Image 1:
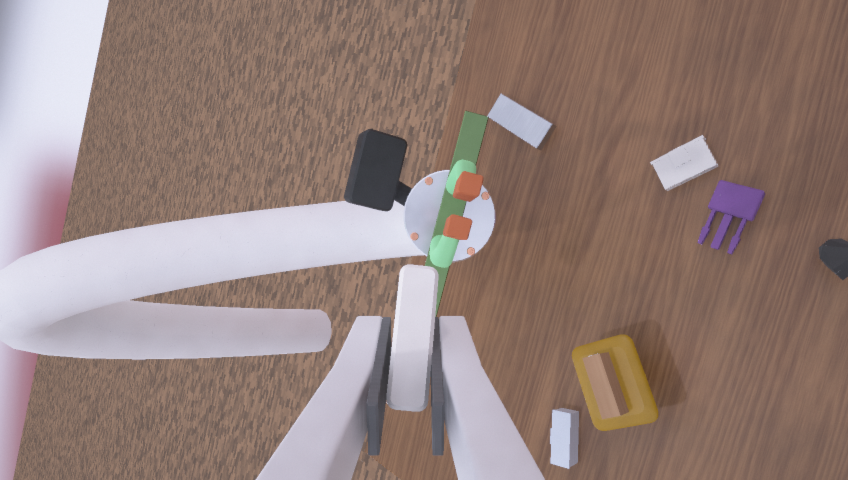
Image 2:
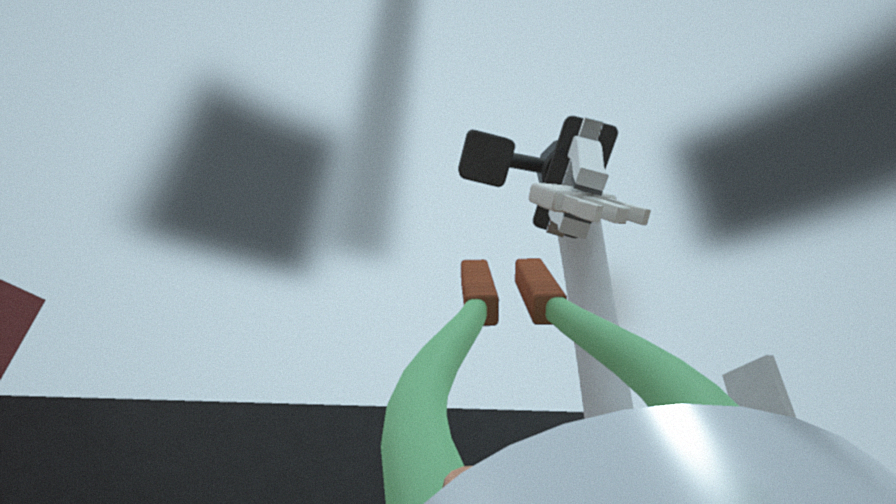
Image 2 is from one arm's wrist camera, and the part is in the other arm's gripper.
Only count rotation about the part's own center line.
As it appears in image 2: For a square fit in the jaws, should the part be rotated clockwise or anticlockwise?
Clockwise

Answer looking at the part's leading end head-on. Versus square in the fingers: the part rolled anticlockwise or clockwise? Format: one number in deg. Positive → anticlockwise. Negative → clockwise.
+5

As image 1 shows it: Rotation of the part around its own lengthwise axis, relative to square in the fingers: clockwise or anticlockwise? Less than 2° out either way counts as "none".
Clockwise
